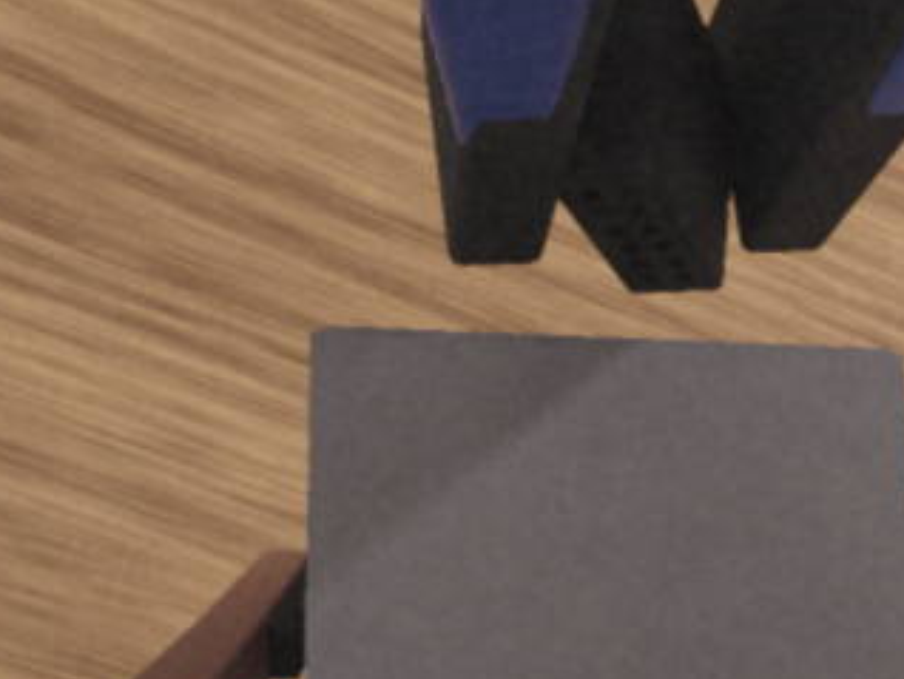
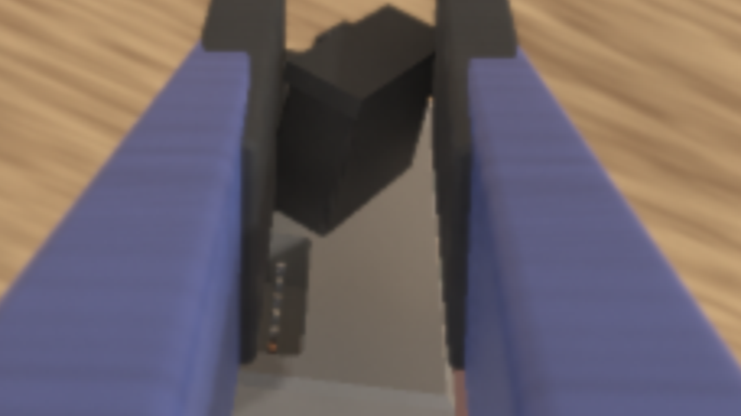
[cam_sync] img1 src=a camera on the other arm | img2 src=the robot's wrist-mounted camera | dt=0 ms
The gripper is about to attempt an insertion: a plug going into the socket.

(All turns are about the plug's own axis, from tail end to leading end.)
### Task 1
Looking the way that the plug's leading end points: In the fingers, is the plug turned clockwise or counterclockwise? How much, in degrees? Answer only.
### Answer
clockwise, 29 deg

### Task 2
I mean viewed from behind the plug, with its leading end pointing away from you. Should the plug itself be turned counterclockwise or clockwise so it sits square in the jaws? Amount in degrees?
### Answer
counterclockwise, 29 deg

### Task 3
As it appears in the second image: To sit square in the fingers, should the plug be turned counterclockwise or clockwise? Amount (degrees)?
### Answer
counterclockwise, 29 deg
